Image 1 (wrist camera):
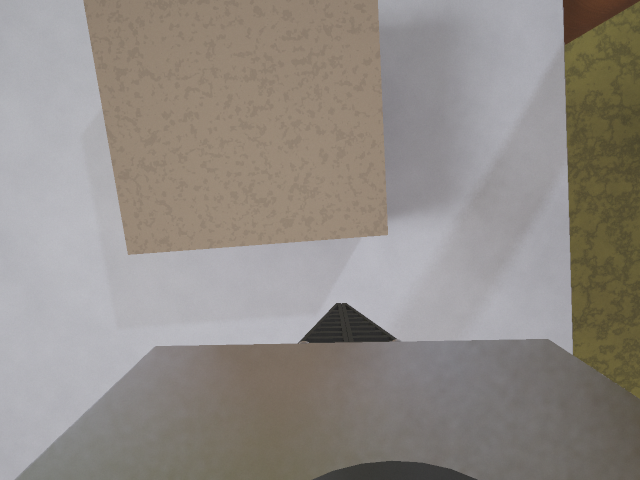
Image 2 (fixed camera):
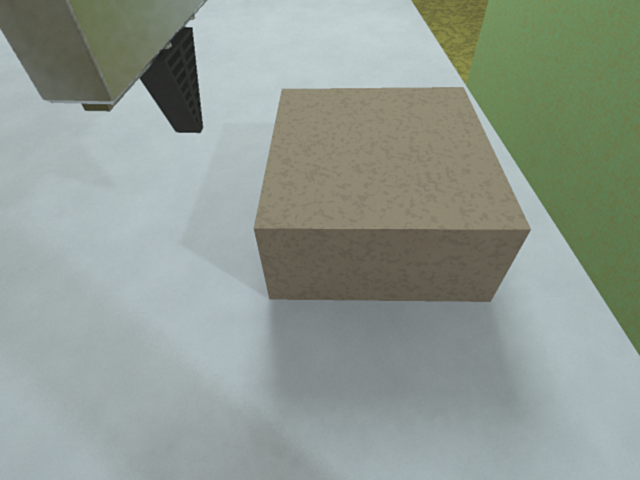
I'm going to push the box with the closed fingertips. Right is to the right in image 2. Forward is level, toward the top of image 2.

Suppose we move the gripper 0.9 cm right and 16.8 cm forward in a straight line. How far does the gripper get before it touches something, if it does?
All the way
